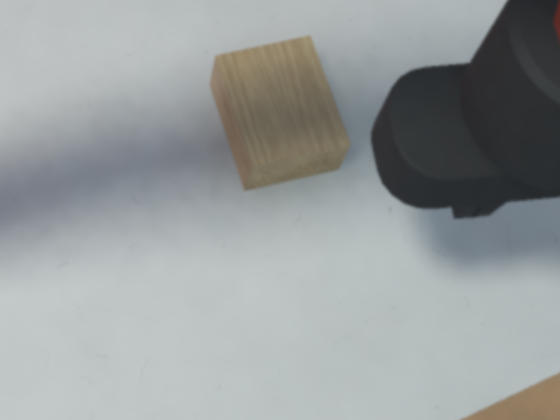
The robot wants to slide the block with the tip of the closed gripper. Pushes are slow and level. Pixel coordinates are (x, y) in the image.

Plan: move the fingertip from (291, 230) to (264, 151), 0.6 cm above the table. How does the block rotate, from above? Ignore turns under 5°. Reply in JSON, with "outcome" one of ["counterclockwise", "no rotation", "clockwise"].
{"outcome": "clockwise"}
